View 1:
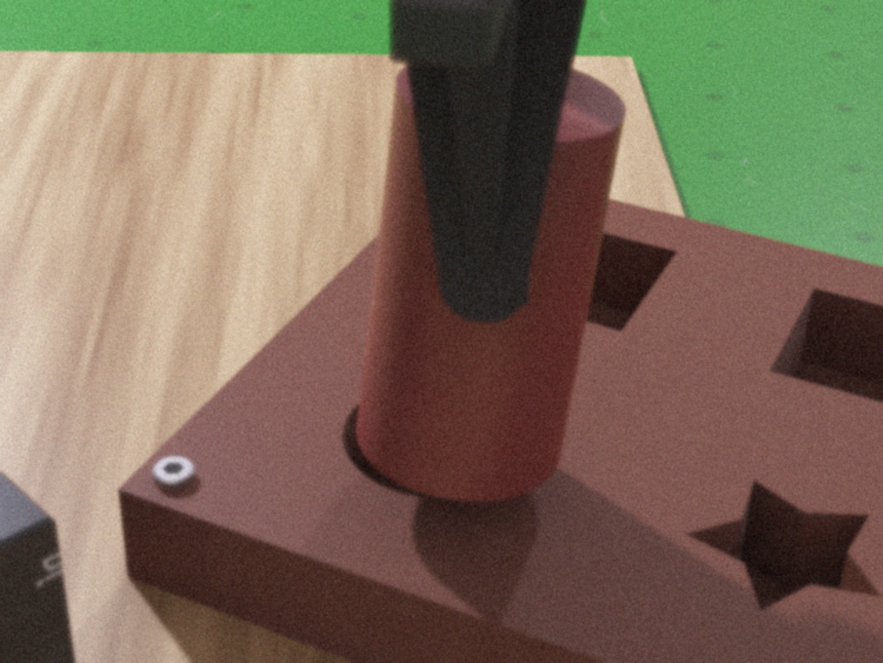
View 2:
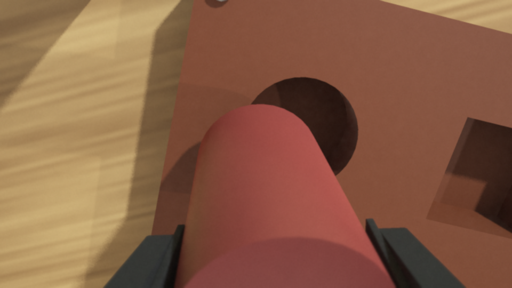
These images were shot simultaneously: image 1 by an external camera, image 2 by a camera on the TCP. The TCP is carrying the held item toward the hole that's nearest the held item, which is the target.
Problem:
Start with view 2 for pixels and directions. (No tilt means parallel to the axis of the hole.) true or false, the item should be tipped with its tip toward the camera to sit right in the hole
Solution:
false

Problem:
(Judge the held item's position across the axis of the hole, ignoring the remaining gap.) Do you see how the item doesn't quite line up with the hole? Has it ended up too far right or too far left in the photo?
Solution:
It's ended up too far left.

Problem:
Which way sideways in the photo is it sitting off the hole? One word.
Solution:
left

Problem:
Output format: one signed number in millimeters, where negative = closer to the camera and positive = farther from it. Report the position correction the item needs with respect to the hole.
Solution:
-3.2

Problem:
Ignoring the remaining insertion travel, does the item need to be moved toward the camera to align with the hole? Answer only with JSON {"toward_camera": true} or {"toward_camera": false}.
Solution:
{"toward_camera": true}

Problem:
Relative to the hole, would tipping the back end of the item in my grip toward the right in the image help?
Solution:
No

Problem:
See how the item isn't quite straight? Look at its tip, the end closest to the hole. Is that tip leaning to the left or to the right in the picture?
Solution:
Left
